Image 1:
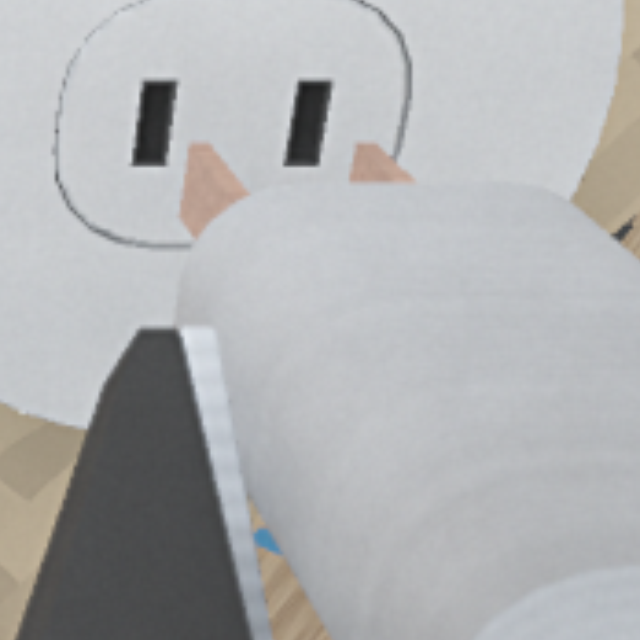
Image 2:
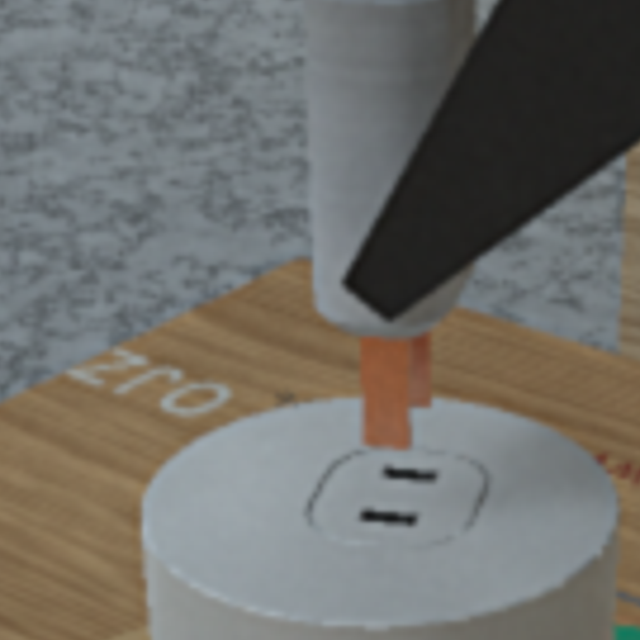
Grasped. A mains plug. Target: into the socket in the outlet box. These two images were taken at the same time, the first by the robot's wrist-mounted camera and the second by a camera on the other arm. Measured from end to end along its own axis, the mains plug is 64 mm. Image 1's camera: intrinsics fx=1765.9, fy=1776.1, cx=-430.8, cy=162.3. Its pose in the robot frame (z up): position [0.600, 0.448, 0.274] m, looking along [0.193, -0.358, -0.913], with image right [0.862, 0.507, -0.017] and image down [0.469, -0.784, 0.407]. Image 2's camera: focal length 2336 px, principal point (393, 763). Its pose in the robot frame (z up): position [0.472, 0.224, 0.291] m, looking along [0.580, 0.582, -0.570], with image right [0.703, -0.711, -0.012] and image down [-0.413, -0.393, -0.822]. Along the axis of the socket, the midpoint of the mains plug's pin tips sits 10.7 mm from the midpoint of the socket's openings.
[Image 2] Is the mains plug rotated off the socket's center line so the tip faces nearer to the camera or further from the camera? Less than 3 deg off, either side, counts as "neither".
neither
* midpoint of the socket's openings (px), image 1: (231, 123)
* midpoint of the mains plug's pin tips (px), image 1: (274, 177)
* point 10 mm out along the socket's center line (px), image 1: (273, 173)
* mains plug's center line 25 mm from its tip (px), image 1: (409, 338)
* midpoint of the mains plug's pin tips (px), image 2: (398, 426)
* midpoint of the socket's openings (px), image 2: (399, 495)
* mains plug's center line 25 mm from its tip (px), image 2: (395, 251)
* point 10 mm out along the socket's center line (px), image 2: (398, 430)
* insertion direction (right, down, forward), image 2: [0.01, 0.82, 0.57]
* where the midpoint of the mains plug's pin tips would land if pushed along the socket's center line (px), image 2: (399, 496)
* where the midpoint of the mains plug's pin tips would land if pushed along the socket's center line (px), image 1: (229, 123)

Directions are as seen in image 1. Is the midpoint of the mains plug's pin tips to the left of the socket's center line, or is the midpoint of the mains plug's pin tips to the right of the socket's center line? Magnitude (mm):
0.1 mm left

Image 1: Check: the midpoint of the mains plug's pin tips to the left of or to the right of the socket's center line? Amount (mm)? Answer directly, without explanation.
0.1 mm left
